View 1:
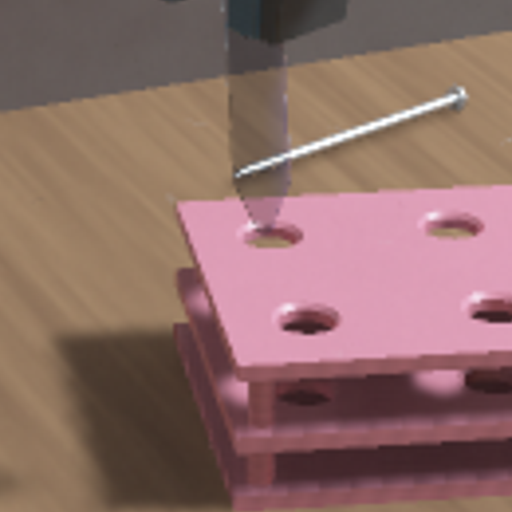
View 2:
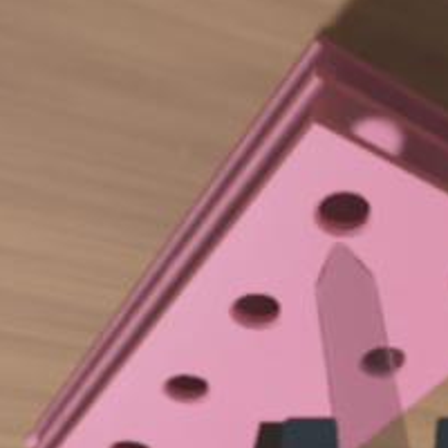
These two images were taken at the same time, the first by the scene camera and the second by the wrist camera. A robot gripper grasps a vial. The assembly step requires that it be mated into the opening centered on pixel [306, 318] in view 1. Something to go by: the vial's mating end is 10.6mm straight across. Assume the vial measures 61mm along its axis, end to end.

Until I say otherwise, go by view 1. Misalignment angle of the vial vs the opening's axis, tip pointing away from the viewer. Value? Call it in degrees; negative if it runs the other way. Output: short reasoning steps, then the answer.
If it were straight, the vial would be seen about 65° from end-on
It's seen about 69° from end-on
Its tail end leans 69 - 65 = 4° away from the viewer, so its tip points toward the viewer
Final answer: -4
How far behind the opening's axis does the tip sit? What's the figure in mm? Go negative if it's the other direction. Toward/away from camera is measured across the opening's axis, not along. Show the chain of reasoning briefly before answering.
View 1: tip at (264, 231), opening at (306, 318)
View 2: tip at (338, 247), opening at (345, 214)
Let g be the gap along the axis, d the offset away from view 1's camera, and s the offset to the right in view 1
s ≈ -8.2 mm
In view 1 it looks 15.4 mm out along the axis: 0.89 g + 0.45 d = 15.4
In view 2 it looks -1.2 mm across the axis (right is positive): 0.69 d - 0.72 s = -1.2
Solving: g = 22.5 mm, d = -10.3 mm
Final answer: -10.3
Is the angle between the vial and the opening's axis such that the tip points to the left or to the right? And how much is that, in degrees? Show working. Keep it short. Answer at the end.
Tip at (264, 231)
30 mm back along its center line: (256, 75)
If it were straight, that would be at (268, 79)
The difference has a component of 12.2 px to the left
At about 5.56 px/mm, that's 12.2 / 5.56 = 2.2 mm
Its tail end leans asin(2.2 / 30) = 4° that way, so its tip points to the right
Final answer: right, 4°
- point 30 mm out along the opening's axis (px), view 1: (310, 171)
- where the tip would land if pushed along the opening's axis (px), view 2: (337, 164)
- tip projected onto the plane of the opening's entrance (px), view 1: (261, 341)
